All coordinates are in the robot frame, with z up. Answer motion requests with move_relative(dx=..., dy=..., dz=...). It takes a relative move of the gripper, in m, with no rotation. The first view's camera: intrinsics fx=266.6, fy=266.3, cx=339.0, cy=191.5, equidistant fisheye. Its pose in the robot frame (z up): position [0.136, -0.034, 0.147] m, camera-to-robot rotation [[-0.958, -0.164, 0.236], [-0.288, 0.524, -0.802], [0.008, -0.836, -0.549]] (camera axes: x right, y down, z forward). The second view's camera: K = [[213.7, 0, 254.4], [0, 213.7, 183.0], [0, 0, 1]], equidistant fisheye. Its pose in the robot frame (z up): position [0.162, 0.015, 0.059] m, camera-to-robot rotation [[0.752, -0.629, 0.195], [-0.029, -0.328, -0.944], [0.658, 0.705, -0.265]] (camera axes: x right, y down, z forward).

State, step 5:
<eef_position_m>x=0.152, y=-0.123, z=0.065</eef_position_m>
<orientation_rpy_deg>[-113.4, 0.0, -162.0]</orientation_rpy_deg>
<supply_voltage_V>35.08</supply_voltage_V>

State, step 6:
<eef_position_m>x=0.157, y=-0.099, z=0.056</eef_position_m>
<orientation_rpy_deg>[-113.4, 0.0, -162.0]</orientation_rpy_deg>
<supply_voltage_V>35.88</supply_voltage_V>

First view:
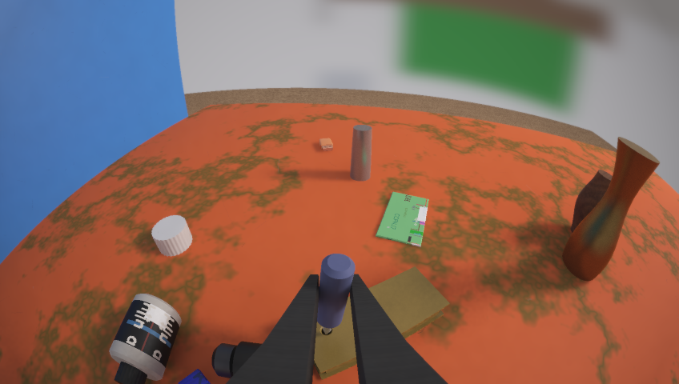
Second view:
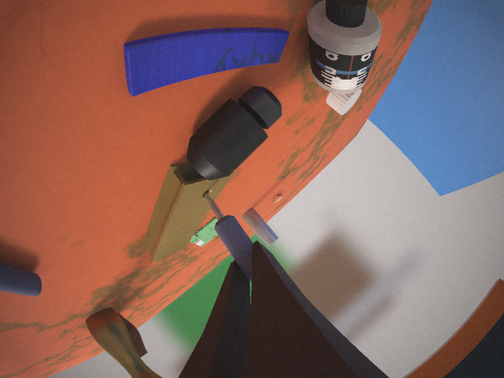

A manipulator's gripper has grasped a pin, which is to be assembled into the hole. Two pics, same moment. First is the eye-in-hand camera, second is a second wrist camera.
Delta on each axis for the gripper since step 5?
x=0.005, y=0.024, z=-0.009
